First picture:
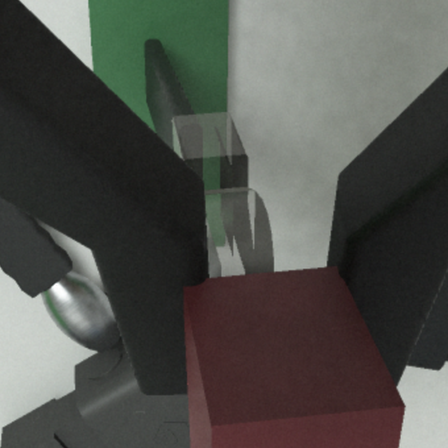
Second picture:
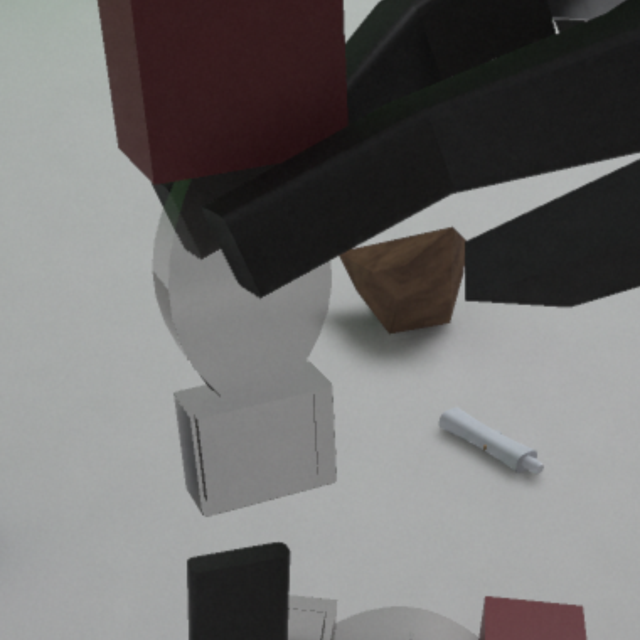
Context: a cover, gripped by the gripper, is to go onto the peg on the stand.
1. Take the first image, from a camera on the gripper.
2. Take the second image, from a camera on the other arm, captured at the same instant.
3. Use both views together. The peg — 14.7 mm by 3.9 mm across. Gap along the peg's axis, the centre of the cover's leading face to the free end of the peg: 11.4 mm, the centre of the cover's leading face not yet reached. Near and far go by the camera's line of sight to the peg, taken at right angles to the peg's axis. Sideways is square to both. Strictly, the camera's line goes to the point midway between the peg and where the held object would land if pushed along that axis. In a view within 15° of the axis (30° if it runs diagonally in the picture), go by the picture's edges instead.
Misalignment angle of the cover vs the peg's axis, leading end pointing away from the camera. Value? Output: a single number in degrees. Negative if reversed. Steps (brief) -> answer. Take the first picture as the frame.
If it were straight, the cover would be seen about 22° from end-on
It's seen about 26° from end-on
Its rear end leans 26 - 22 = 4° further from the camera, so its leading end points nearer to the camera
Answer: -4

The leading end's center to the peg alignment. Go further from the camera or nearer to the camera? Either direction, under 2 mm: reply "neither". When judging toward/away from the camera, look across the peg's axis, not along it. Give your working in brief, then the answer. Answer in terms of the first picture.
The first picture: leading end at (203, 176), peg at (191, 170)
The second picture: leading end at (261, 485), peg at (239, 556)
Let g be the gap along the axis, d the offset away from the first picture's camera, and s the offset to the right in the first picture
s ≈ 1.4 mm
In the first picture it looks 1.5 mm out along the axis: 0.36 g + 0.93 d - 0.01 s = 1.5
In the second picture it looks 9.7 mm out along the axis: 0.81 g - 0.36 d - 0.46 s = 9.7
Solving: g = 11.5 mm, d = -2.8 mm
Answer: Further

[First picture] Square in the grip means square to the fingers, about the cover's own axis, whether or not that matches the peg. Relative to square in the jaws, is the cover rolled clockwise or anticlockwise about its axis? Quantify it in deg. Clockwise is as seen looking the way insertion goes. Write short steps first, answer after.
Across its leading end, its midline runs from (175, 178) to (231, 173)
Square in the fingers, that would run from (175, 179) to (231, 173)
So it's rolled about 1° clockwise
Answer: 1° clockwise

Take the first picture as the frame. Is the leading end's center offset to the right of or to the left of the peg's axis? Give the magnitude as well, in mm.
1.4 mm right

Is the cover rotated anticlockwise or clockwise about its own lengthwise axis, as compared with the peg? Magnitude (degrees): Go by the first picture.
2° anticlockwise

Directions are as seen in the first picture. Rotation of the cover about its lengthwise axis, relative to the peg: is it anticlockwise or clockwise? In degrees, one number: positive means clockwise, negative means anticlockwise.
-2

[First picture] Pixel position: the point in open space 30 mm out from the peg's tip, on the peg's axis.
(221, 249)

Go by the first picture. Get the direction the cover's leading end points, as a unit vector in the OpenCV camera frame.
[-0.11, -0.61, 0.79]

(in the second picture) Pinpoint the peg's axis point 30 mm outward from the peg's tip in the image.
(239, 364)

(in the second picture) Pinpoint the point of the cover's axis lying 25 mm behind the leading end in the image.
(246, 316)

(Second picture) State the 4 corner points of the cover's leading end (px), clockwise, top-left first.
(185, 488), (315, 454), (338, 483), (204, 519)

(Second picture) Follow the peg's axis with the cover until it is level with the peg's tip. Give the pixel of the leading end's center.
(260, 554)

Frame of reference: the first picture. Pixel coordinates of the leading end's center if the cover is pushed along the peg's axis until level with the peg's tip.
(192, 151)

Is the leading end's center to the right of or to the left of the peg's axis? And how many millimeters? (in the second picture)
3.0 mm right

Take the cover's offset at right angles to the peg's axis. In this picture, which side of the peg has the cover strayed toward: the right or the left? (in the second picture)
It has strayed toward the right.

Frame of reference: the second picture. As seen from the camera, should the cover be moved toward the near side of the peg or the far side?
near

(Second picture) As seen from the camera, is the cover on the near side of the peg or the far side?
far
